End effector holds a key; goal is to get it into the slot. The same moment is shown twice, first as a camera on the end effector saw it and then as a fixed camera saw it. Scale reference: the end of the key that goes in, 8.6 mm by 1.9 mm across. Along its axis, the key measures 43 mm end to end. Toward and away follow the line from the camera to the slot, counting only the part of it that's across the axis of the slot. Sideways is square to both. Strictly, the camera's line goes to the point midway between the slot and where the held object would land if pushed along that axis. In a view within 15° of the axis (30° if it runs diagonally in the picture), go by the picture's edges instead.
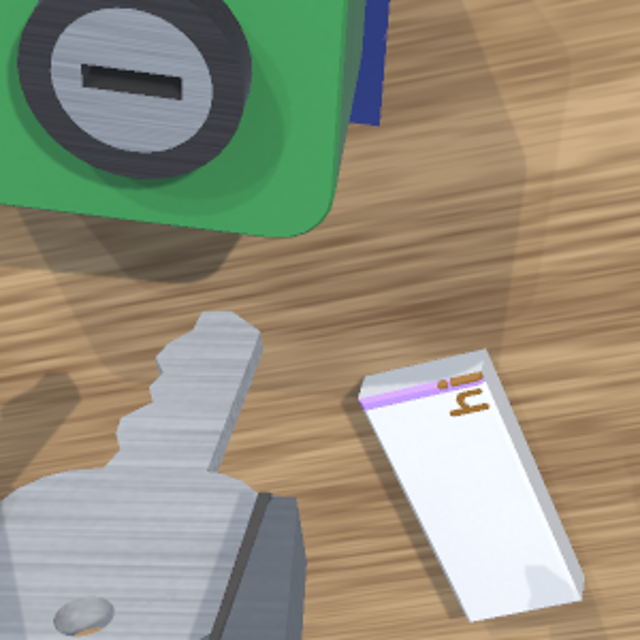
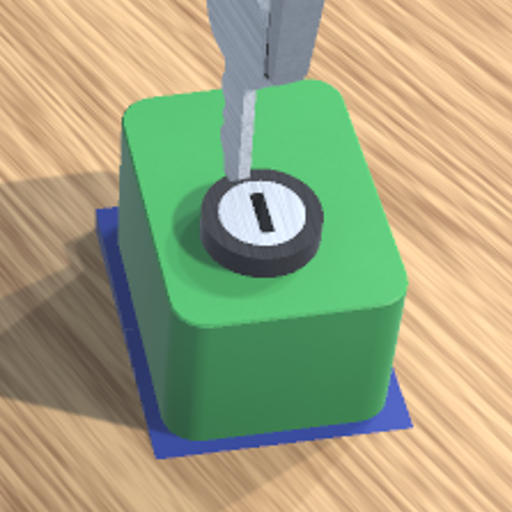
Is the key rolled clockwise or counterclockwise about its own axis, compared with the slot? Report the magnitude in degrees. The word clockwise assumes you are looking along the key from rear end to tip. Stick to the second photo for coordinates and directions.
10° counterclockwise
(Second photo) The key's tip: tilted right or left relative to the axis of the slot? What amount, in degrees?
1° right
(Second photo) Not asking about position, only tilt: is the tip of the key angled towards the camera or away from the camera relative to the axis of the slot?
towards
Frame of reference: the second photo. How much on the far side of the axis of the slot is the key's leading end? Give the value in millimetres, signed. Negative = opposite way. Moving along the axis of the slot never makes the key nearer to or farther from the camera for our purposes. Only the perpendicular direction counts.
-13.7
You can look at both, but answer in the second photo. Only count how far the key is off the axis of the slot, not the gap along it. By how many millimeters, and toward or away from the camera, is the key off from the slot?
13.7 mm toward the camera.
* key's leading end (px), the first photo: (219, 320)
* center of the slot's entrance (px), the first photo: (132, 82)
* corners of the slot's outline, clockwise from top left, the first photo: (81, 63), (182, 77), (182, 100), (82, 86)
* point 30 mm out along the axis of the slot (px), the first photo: (61, 251)
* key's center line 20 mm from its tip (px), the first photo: (160, 461)
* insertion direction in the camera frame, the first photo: [-0.07, -0.63, 0.77]
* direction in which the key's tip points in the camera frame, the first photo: [0.01, -0.62, 0.79]
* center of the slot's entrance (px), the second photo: (262, 212)
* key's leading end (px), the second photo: (232, 174)
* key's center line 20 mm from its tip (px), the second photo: (238, 79)
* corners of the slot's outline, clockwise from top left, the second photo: (249, 194), (262, 192), (275, 232), (261, 233)
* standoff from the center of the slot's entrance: 24.0 mm
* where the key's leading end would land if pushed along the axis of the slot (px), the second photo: (223, 271)
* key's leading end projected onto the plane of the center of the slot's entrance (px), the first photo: (255, 183)
